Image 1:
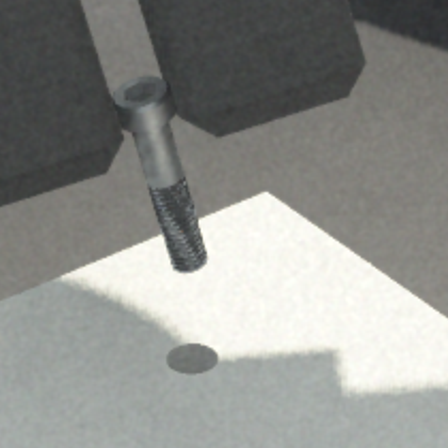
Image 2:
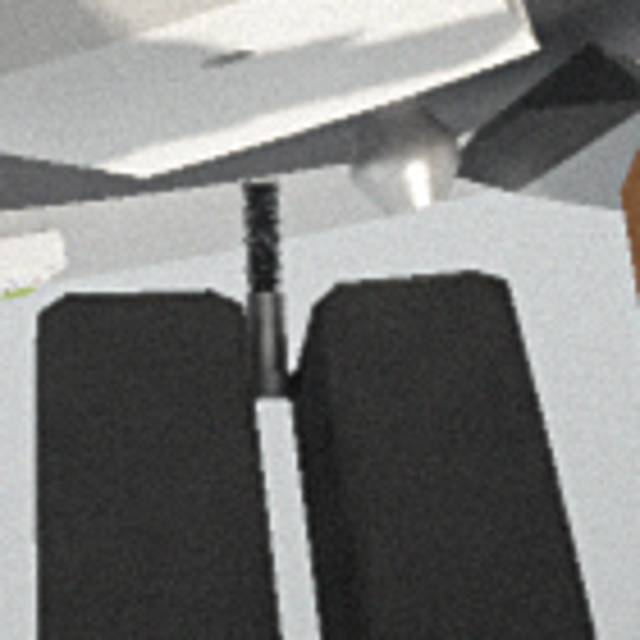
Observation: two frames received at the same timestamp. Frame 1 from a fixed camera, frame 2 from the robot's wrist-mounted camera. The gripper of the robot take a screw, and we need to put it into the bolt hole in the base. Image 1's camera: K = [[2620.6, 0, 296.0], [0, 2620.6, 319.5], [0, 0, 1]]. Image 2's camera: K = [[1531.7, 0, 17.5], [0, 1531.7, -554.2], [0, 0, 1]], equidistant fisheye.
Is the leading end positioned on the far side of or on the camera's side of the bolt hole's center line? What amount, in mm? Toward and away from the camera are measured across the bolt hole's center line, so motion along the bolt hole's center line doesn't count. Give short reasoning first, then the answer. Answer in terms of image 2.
Image 2: leading end at (259, 181), bolt hole at (228, 58)
Image 1: leading end at (190, 262), bolt hole at (192, 358)
Let g be the gap along the axis, d the offset away from image 2's camera, and s the offset to the right in image 2
s ≈ -0.1 mm
In image 2 it looks 9.5 mm out along the axis: 0.98 g + 0.19 d = 9.5
In image 1 it looks 7.4 mm out along the axis: 0.81 g - 0.55 d + 0.21 s = 7.4
Solving: g = 9.6 mm, d = 0.6 mm
=> Far side, 0.6 mm
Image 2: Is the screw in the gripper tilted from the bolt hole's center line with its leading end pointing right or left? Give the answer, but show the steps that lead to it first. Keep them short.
Leading end at (259, 181)
10 mm back along its center line: (265, 316)
If it were straight, that would be at (294, 311)
The difference has a component of 29.1 px left
At about 14.34 px/mm, that's 29.1 / 14.34 = 2.0 mm
Its back end leans asin(2.0 / 10) = 12° that way, so its leading end points right
=> Right
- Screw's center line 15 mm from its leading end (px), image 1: (143, 104)
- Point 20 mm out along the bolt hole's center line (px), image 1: (183, 142)
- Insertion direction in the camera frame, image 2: [-0.20, -0.79, 0.58]
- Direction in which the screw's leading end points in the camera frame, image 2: [0.00, -0.82, 0.57]
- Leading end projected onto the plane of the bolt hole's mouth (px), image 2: (227, 60)
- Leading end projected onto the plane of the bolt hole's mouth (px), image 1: (194, 362)
